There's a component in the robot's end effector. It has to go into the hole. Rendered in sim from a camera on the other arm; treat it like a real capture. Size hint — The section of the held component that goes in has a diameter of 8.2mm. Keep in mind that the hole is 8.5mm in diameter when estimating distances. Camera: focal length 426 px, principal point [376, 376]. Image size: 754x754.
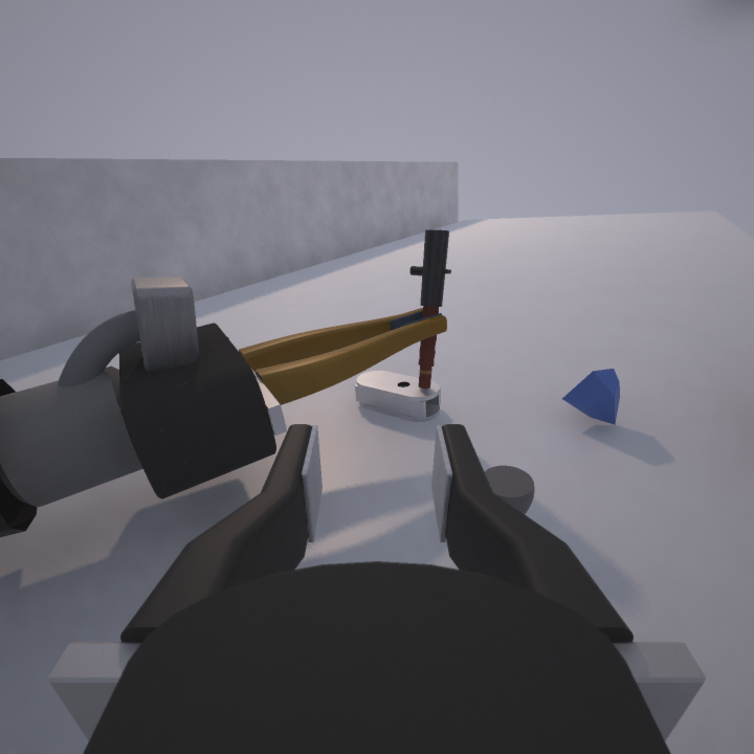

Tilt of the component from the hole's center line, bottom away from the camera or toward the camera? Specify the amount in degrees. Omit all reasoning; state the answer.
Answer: Toward, 9°
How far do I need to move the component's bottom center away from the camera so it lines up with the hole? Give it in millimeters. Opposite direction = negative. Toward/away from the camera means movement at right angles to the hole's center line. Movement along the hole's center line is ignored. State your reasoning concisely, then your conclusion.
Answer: Bottom at [424, 387], hole at [403, 384]
Gap along the axis ≈ 1.3 mm
Pushed straight in, it lands at [424, 388]
Its miss has a component of 5.2 px toward the camera
Scale that way ≈ 0.63 px/mm
Offset = 5.2 / 0.63 = 8.3 mm
So: +8.3
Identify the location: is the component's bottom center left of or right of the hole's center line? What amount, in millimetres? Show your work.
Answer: Bottom at [424, 387], hole at [403, 384]
Gap along the axis ≈ 1.3 mm
Pushed straight in, it lands at [424, 388]
Its miss has a component of 20.5 px right
Scale that way ≈ 1.45 px/mm
Offset = 20.5 / 1.45 = 14.1 mm
So: Right, 14.1 mm
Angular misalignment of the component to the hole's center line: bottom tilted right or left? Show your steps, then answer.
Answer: Bottom at [424, 387]
50 mm back along its center line: [430, 313]
If it were straight, that would be at [421, 315]
The difference has a component of 9.1 px right
At about 1.57 px/mm, that's 9.1 / 1.57 = 5.8 mm
Its top leans asin(5.8 / 50) = 7° that way, so its bottom points left
So: Left
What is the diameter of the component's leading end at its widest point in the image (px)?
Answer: 11 px
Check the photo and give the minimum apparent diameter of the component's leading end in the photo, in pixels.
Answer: 3 px
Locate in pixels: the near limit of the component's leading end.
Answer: [424, 388]
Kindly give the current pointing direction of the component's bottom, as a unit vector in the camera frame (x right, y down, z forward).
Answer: [-0.05, 0.96, 0.27]
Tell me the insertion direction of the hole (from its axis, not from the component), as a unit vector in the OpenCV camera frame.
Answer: [0.08, 0.91, 0.41]
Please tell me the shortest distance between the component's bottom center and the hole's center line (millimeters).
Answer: 16.4 mm
